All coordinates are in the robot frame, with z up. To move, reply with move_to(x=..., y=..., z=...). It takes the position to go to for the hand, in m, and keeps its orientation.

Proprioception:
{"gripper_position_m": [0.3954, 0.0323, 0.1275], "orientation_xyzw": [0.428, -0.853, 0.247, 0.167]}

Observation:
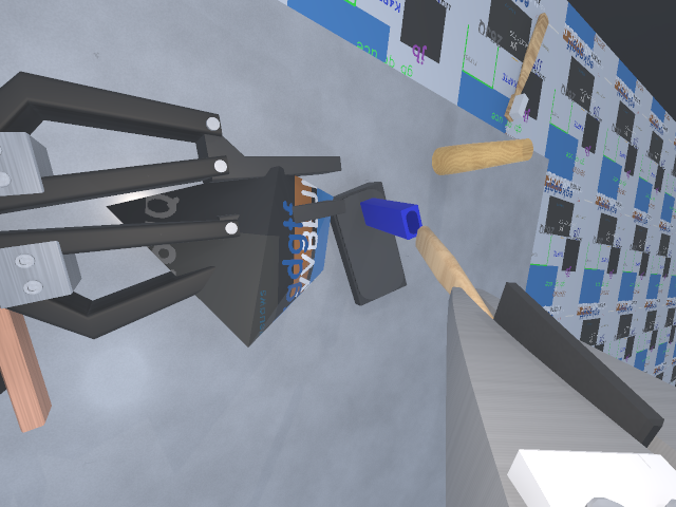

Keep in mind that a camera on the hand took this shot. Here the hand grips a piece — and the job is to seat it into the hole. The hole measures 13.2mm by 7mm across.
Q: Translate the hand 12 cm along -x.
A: move_to(x=0.2754, y=0.0323, z=0.1275)
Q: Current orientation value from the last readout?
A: [0.428, -0.853, 0.247, 0.167]
